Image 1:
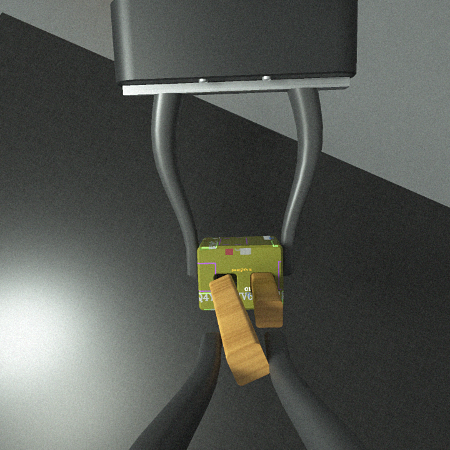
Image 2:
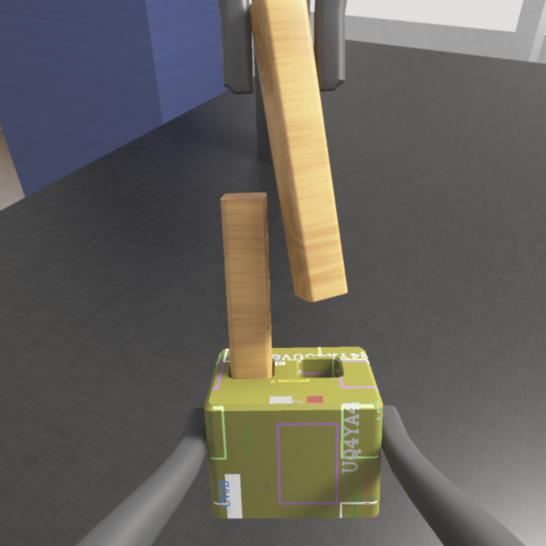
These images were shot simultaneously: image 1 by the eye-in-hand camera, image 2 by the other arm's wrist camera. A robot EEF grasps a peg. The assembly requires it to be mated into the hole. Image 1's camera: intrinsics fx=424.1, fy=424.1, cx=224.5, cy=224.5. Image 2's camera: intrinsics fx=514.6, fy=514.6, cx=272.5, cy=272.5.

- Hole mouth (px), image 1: (225,284)
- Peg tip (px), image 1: (223,288)
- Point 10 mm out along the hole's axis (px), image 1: (225,289)
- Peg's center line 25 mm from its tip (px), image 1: (229,306)
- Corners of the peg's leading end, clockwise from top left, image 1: (208,282), (230,273), (239,293), (217,303)
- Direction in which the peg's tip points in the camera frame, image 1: [-0.11, -0.18, 0.98]
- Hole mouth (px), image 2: (319,366)
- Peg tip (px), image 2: (320,293)
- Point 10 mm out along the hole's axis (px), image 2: (319,337)
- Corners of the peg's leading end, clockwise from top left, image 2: (293,294), (330,284), (349,292), (309,302)
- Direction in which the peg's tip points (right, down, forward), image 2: [0.17, 0.96, 0.22]
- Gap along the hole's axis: 2.6 cm
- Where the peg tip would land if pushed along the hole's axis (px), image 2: (321,374)
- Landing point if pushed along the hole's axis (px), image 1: (225,276)
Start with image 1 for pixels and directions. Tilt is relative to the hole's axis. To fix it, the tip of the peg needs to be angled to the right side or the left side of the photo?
It needs to be angled to the right side.
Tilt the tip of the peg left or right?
Right
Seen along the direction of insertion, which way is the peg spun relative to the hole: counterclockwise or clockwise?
It's spun counterclockwise.
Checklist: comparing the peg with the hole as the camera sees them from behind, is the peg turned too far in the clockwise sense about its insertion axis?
No
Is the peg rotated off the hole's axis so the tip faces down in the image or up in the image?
Up
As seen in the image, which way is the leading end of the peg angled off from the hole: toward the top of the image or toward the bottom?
top
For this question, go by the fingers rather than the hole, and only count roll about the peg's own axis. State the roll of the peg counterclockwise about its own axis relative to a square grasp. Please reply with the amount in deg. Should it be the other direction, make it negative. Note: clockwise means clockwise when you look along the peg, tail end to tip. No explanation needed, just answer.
21
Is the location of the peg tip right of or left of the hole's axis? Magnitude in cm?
0.0 cm
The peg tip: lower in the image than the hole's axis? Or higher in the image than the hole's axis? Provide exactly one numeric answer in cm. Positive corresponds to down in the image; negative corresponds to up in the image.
-0.5
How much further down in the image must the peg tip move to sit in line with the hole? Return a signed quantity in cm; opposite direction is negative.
0.5
